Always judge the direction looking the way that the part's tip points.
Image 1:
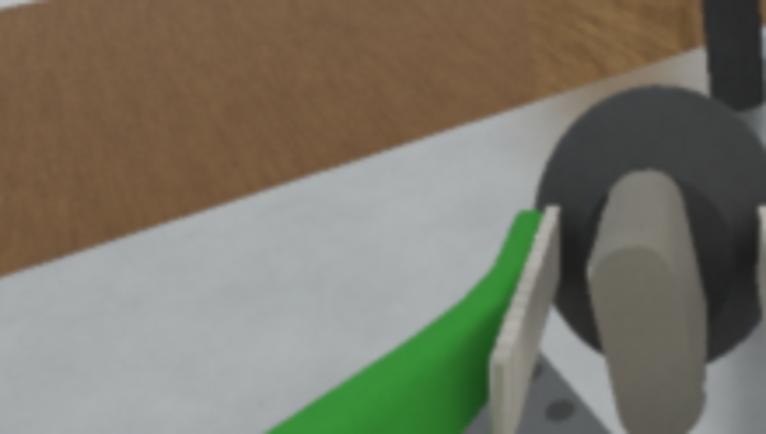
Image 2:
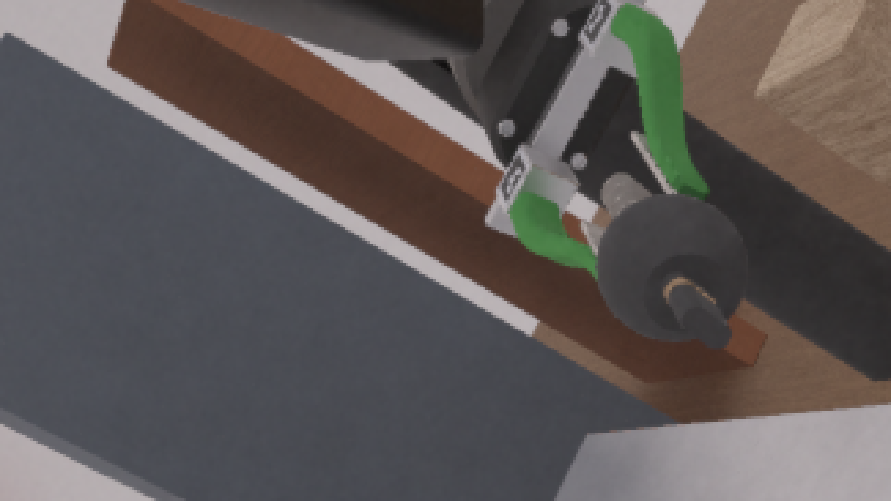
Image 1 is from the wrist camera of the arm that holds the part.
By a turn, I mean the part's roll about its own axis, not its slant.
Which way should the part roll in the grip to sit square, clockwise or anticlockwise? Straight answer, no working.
Clockwise
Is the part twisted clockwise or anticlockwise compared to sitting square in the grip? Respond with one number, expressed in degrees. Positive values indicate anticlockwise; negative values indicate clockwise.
14
